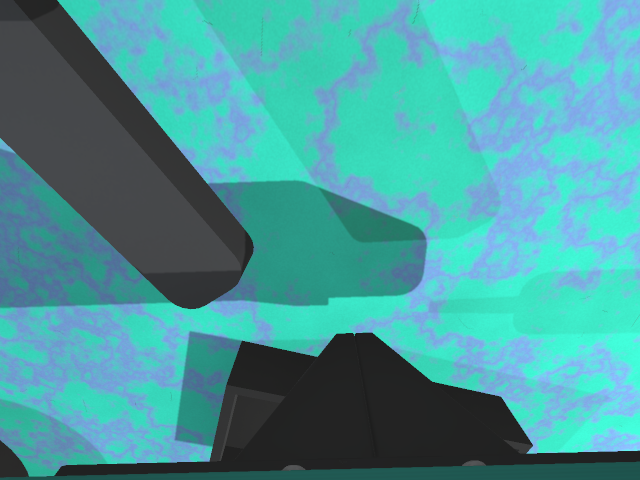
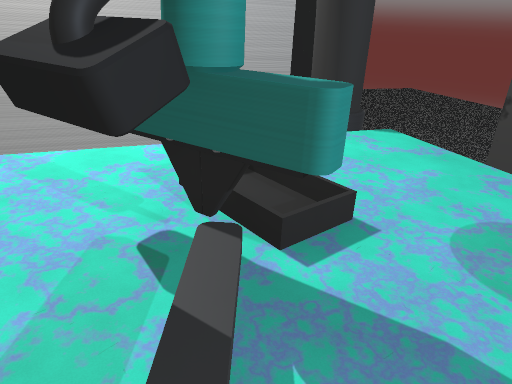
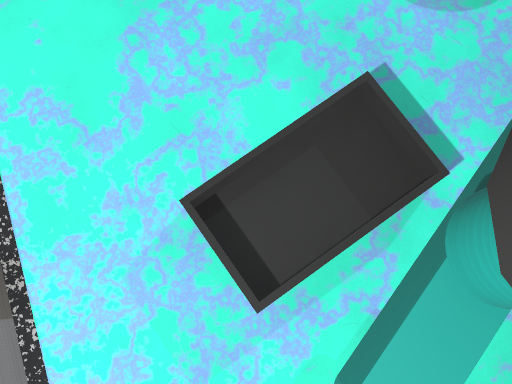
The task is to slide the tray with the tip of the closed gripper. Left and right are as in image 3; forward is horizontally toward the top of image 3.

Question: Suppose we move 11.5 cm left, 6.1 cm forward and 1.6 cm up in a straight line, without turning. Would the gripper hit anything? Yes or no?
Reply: Yes
